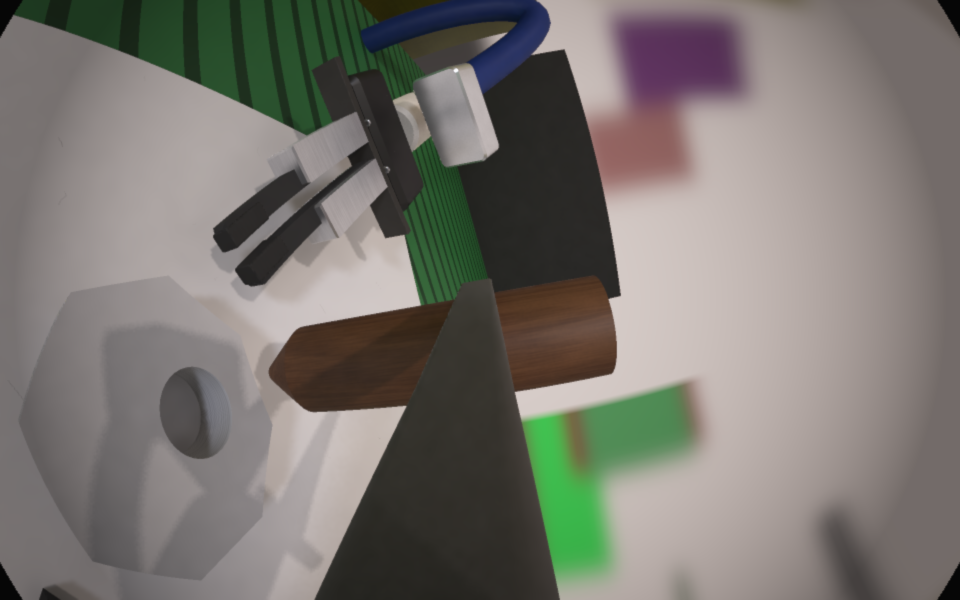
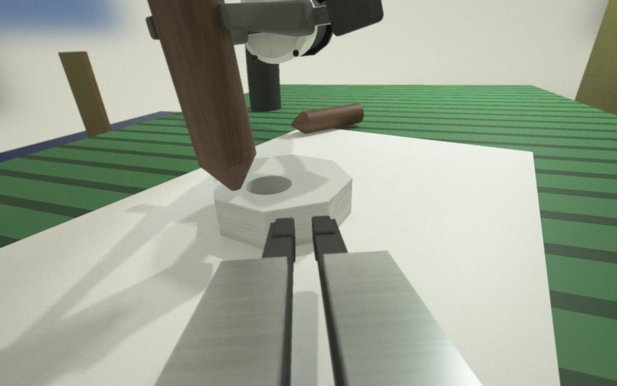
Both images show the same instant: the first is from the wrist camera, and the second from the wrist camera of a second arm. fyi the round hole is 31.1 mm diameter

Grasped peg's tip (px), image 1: (274, 373)
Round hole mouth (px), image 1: (198, 412)
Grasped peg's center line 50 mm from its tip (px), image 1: (390, 359)
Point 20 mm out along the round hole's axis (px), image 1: (229, 411)
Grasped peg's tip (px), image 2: (235, 188)
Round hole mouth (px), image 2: (268, 184)
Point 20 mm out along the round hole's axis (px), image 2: (266, 156)
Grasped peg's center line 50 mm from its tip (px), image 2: (212, 97)
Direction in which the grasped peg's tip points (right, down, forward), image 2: [0.12, 0.88, 0.46]
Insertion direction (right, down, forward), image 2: [0.03, 0.90, 0.44]
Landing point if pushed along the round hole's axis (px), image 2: (238, 206)
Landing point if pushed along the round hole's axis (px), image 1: (255, 375)
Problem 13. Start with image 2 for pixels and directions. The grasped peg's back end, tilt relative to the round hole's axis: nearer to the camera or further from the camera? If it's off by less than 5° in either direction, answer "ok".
ok
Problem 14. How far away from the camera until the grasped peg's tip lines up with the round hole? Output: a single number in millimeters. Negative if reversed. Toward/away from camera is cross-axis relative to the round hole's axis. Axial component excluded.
25.9
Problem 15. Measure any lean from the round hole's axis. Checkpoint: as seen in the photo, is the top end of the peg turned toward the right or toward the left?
left
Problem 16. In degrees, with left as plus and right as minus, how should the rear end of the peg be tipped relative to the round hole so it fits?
-5°
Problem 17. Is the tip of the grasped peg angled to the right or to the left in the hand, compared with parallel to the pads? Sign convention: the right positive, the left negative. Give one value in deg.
0
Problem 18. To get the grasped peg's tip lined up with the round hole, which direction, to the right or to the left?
Right
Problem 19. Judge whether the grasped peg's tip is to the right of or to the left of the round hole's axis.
Left
